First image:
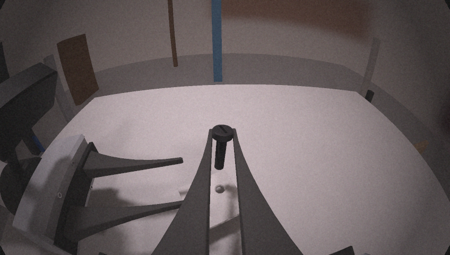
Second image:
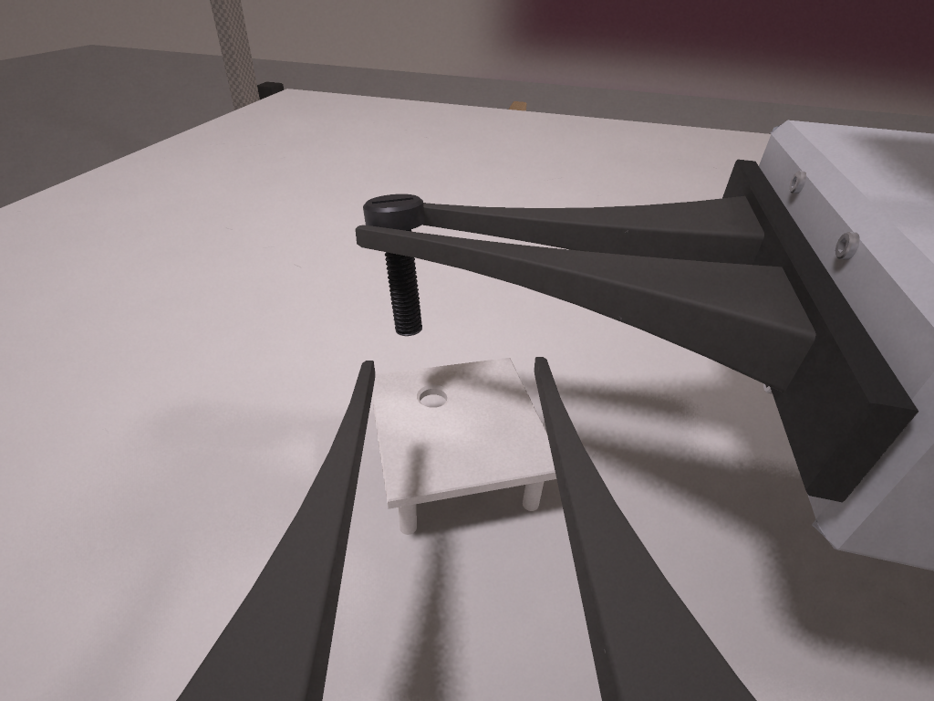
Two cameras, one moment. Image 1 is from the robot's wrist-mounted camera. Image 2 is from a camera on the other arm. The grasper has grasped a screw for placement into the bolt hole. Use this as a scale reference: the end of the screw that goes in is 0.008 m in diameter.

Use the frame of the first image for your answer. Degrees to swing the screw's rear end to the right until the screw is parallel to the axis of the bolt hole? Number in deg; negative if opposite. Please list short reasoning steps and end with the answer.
Bottom at (219, 166)
30 mm back along its center line: (222, 137)
If it were straight, that would be at (217, 140)
The difference has a component of 4.8 px to the right
At about 1.41 px/mm, that's 4.8 / 1.41 = 3.4 mm
Its rear end leans asin(3.4 / 30) = 7° that way, so its bottom points to the left
So: -7
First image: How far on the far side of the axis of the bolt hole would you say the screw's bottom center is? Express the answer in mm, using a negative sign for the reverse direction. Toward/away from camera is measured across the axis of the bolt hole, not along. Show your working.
The first image: bottom at (219, 166), bolt hole at (220, 188)
The second image: bottom at (409, 330), bolt hole at (433, 395)
Let g be the gap along the axis, d the offset away from the first image's camera, and s the offset to the right in the first image
s ≈ 0.2 mm
In the first image it looks 18.4 mm out along the axis: 0.51 g + 0.86 d = 18.4
In the second image it looks 18.8 mm out along the axis: 0.73 g + 0.16 d + 0.66 s = 18.8
Solving: g = 24.0 mm, d = 7.2 mm
So: +7.2
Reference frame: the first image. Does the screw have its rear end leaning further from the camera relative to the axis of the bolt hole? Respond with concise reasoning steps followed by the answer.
Bottom at (219, 166)
30 mm back along its center line: (222, 137)
If it were straight, that would be at (217, 140)
The difference has a component of 3.3 px further from the camera
At about 0.93 px/mm, that's 3.3 / 0.93 = 3.5 mm
Its rear end leans asin(3.5 / 30) = 7° that way, so its bottom points nearer to the camera
So: Yes
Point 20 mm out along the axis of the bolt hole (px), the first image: (219, 176)
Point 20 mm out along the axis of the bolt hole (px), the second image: (433, 345)
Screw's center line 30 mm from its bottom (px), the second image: (396, 227)
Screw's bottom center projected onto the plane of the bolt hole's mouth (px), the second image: (411, 391)
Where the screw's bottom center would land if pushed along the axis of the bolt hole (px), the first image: (219, 182)
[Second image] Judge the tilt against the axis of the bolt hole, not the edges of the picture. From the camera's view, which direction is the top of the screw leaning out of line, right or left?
Left
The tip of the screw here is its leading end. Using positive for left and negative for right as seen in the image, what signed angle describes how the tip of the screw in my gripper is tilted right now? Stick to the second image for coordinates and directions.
-5°
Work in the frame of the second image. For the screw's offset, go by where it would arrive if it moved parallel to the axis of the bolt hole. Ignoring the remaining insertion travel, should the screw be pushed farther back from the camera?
No.
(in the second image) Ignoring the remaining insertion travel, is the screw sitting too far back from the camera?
Yes.
